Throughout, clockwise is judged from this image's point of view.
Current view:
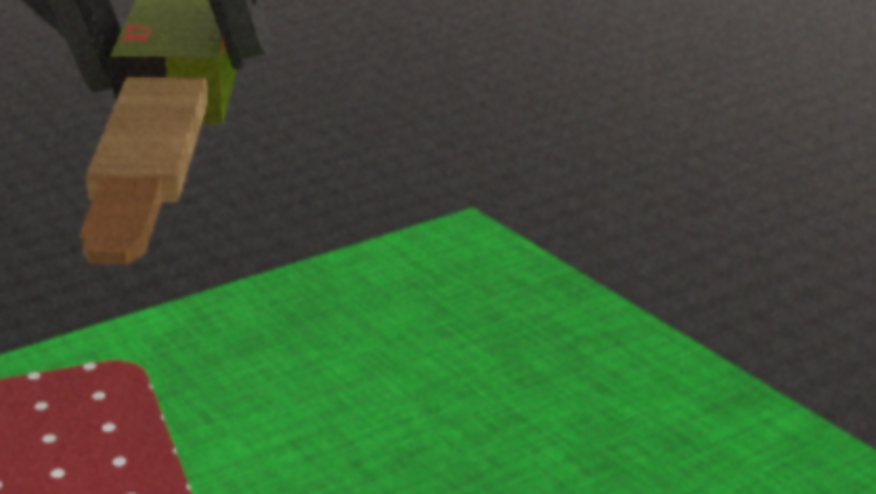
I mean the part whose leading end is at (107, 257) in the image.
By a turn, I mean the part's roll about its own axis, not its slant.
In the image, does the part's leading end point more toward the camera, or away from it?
Toward
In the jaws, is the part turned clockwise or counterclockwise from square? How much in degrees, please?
Clockwise, 15°
